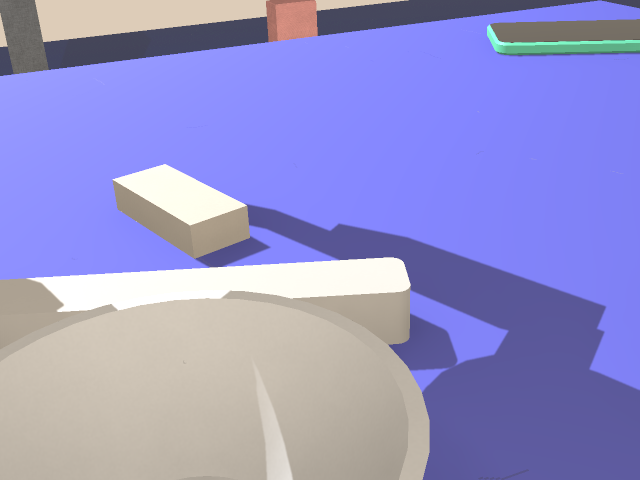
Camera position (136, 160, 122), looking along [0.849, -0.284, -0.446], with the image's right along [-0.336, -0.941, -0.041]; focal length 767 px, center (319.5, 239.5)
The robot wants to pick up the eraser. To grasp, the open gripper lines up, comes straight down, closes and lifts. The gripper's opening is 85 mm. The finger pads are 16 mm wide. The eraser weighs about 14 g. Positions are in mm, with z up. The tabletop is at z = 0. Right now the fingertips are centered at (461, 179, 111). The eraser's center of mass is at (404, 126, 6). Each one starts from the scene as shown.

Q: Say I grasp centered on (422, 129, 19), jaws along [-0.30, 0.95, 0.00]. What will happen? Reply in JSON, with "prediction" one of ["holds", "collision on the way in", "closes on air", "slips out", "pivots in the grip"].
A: {"prediction": "closes on air"}

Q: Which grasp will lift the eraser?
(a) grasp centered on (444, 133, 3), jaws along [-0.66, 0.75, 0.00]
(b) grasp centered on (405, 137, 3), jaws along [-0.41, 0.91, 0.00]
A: (b)

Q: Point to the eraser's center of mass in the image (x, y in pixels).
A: (178, 207)

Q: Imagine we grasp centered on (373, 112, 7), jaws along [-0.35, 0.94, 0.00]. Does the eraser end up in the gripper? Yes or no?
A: Yes

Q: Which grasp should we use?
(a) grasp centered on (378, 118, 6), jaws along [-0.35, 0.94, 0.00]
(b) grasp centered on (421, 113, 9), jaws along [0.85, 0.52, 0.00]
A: (a)

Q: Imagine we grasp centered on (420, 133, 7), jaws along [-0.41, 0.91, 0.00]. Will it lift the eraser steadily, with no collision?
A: Yes.

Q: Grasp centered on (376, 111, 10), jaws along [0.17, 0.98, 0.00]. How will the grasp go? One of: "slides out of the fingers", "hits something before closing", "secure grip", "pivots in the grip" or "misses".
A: slides out of the fingers
